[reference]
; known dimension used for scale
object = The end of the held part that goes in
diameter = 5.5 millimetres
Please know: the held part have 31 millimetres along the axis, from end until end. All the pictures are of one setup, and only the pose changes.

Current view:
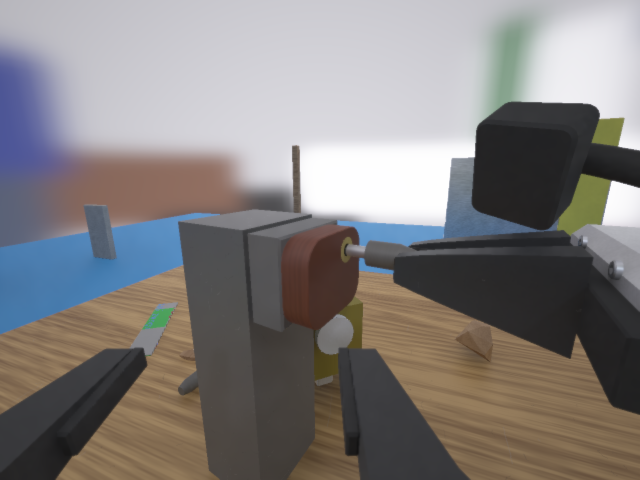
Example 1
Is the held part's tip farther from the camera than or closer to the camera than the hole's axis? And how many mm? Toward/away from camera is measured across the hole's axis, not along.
0.0 mm
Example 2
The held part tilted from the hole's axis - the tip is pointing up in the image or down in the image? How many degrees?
0°
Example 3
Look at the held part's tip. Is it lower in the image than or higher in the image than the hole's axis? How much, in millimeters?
0.0 mm
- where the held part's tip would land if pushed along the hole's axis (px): x=346, y=249
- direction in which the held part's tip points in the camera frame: [-0.85, -0.12, 0.51]

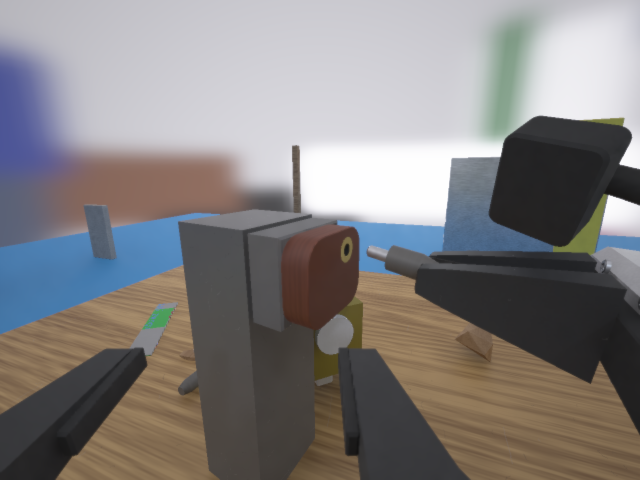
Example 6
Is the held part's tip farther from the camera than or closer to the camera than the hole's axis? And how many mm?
farther, 5.9 mm
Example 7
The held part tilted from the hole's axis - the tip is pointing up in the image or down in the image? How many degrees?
up, 9°
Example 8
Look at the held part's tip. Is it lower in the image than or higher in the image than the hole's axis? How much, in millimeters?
higher, 1.1 mm
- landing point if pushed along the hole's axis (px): x=352, y=248
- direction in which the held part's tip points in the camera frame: [-0.81, -0.27, 0.53]

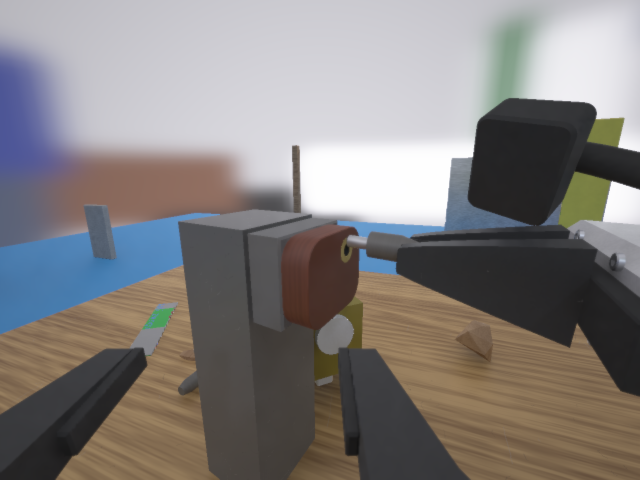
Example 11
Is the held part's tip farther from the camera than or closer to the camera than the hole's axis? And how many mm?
closer, 1.0 mm
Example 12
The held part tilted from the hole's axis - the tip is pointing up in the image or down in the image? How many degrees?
up, 1°
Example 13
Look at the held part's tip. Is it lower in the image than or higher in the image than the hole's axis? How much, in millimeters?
higher, 4.3 mm
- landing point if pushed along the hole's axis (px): x=347, y=240
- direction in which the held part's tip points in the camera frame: [-0.88, -0.14, 0.46]

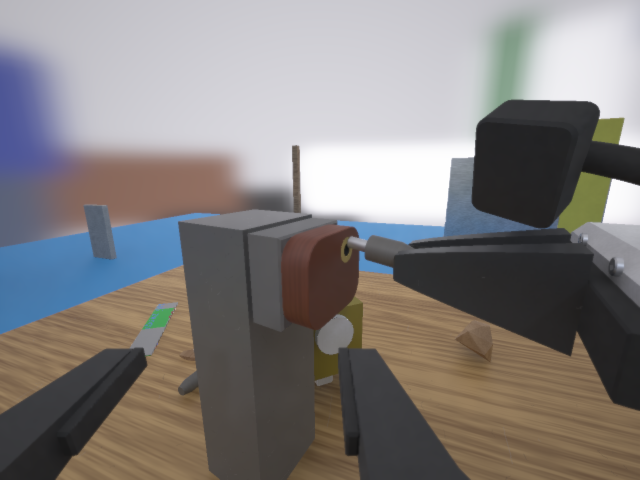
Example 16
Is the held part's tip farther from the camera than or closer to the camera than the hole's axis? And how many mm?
farther, 0.3 mm
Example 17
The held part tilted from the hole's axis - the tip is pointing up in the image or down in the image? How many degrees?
up, 7°
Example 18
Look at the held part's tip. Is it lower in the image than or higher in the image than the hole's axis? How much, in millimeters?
higher, 3.8 mm
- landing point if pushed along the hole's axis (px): x=348, y=241
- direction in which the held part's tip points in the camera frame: [-0.81, -0.23, 0.53]

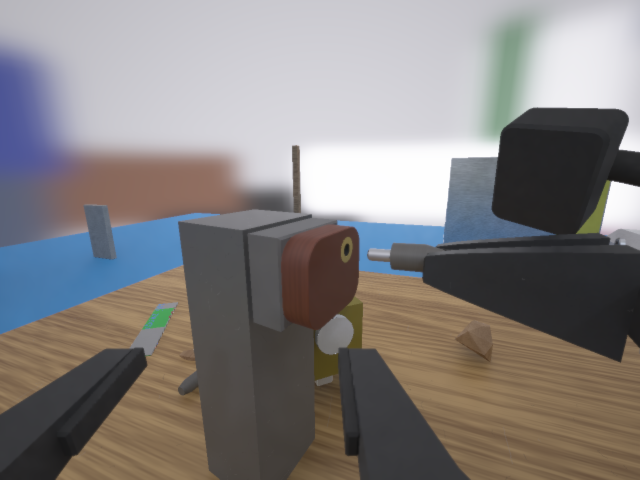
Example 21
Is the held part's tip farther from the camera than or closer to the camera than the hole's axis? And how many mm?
farther, 1.0 mm
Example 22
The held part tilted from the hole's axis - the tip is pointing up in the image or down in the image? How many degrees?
down, 4°
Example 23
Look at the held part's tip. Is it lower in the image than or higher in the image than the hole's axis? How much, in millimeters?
lower, 0.6 mm
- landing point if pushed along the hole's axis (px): x=347, y=251
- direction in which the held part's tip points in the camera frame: [-0.89, -0.05, 0.45]

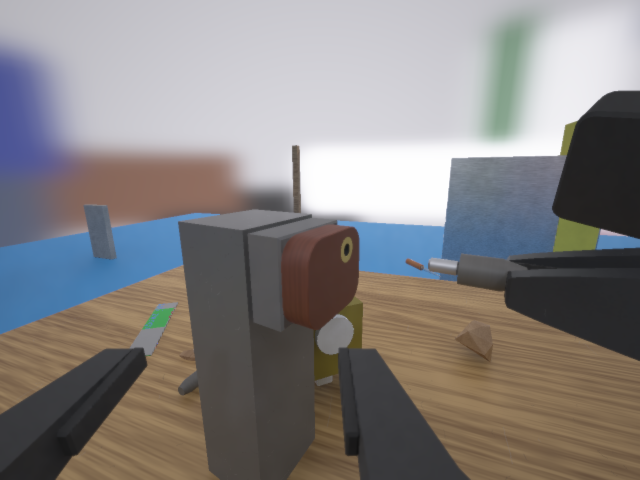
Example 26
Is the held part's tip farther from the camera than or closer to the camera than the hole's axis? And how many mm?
closer, 0.9 mm
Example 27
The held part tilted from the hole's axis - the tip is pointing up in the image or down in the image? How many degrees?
0°
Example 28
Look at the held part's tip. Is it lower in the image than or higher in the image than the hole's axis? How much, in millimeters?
lower, 0.9 mm
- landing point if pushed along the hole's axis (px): x=345, y=251
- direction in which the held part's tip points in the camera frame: [-0.85, -0.12, 0.51]

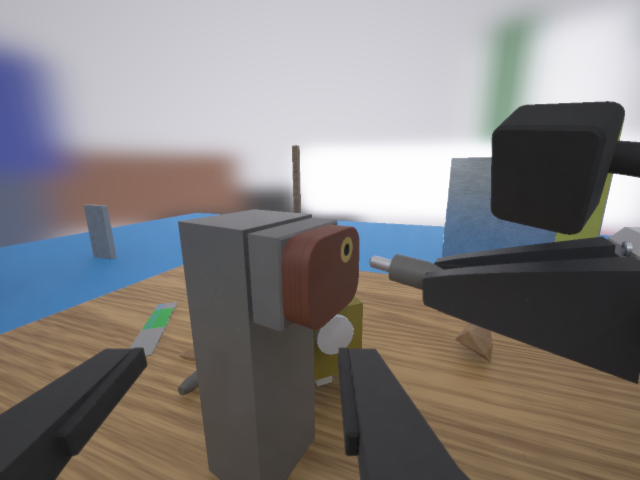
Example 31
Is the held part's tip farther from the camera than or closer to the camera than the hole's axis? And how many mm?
farther, 1.6 mm
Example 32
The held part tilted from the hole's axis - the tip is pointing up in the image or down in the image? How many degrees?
up, 6°
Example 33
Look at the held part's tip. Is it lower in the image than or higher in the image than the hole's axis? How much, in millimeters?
lower, 3.4 mm
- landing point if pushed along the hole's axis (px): x=347, y=257
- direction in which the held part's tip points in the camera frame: [-0.79, -0.20, 0.58]

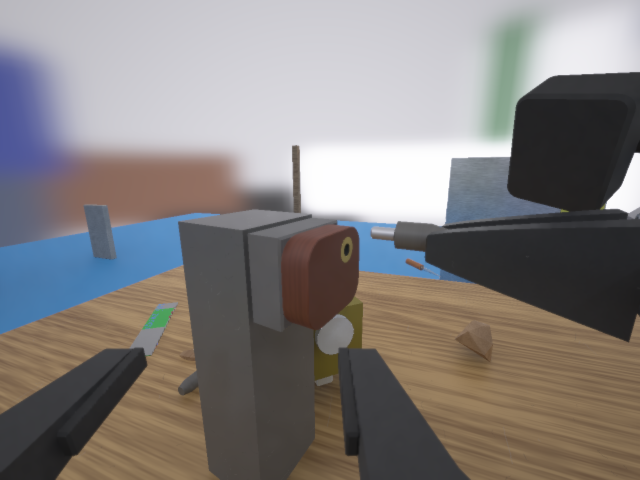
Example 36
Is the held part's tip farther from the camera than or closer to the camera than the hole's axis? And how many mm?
closer, 1.9 mm
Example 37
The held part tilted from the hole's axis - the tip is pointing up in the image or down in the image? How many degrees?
down, 1°
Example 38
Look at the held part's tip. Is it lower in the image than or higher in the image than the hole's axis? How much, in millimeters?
higher, 9.2 mm
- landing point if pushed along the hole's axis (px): x=347, y=229
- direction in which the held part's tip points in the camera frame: [-0.90, -0.10, 0.42]
